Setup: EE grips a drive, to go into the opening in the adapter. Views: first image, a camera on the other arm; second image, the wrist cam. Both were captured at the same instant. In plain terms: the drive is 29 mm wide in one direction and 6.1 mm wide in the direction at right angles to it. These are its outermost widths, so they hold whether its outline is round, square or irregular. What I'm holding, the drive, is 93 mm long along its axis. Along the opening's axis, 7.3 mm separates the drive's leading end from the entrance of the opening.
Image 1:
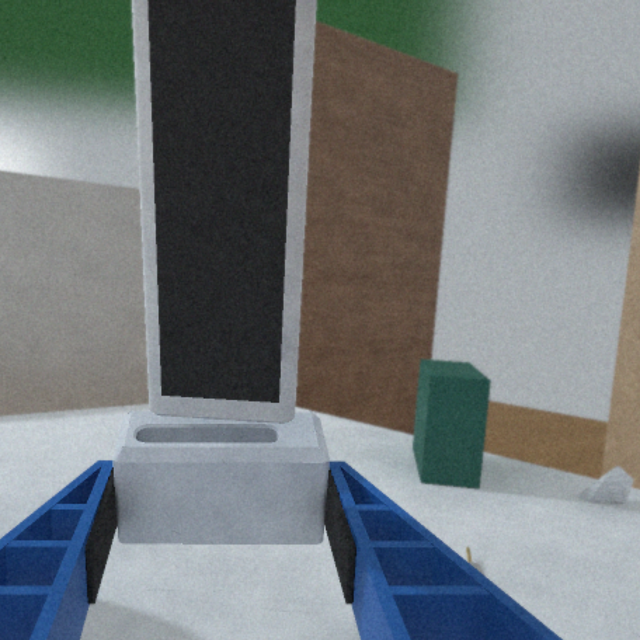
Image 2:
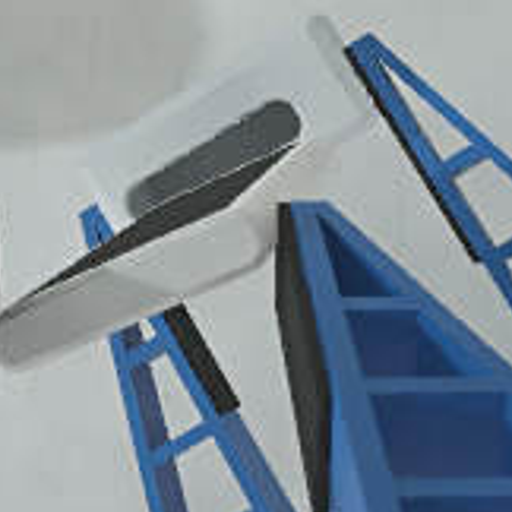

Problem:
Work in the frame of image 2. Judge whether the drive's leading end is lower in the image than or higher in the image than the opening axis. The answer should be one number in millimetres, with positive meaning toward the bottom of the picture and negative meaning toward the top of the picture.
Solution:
2.9
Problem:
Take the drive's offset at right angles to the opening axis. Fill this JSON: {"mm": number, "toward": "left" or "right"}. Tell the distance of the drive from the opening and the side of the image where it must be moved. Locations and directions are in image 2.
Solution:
{"mm": 5.3, "toward": "left"}
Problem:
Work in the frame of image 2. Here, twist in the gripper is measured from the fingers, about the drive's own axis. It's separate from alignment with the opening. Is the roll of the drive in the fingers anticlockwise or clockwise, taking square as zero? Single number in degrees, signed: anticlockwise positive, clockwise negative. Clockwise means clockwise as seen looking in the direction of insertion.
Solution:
25
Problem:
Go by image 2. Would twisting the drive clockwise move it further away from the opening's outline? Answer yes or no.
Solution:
Yes
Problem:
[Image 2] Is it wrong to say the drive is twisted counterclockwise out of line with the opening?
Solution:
Yes
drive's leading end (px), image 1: (221, 414)
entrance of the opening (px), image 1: (207, 433)
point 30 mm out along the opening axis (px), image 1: (206, 297)
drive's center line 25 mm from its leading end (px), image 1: (222, 295)
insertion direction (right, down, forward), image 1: [-0.01, 0.90, 0.44]
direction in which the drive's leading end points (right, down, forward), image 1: [-0.01, 0.90, 0.44]
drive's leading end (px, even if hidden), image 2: (242, 188)
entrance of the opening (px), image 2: (213, 164)
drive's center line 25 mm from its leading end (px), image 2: (219, 208)
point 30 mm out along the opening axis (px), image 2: (182, 184)
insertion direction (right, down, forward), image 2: [0.16, -0.03, 0.99]
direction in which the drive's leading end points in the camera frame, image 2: [0.16, -0.03, 0.99]
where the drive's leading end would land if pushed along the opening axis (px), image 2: (248, 183)
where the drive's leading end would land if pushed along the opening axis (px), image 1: (221, 446)
